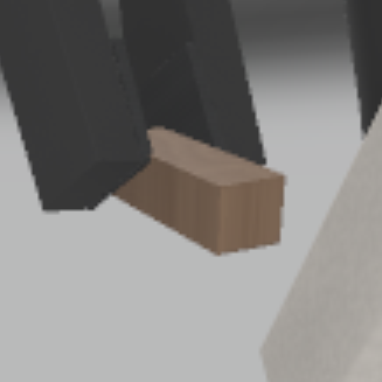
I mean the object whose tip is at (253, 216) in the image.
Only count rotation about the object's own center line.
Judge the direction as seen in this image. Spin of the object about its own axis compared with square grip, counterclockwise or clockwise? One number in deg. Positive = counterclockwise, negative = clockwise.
12
